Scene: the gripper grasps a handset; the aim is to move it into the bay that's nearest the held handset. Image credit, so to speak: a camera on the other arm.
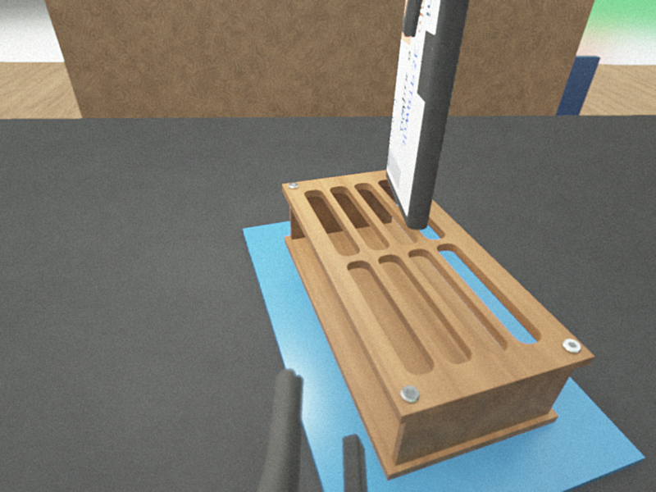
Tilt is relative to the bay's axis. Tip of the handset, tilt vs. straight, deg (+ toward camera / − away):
2°
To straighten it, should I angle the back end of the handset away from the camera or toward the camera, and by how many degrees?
Toward the camera, 2 degrees
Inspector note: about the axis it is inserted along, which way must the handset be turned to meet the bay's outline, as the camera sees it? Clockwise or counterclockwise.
counterclockwise
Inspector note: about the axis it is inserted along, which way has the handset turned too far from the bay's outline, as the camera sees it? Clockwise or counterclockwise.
clockwise
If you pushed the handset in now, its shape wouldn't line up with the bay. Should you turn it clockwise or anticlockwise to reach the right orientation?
Turn it anticlockwise.
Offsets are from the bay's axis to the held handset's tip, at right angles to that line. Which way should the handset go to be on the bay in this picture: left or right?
right
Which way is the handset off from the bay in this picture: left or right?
left
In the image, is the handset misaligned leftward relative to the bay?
Yes
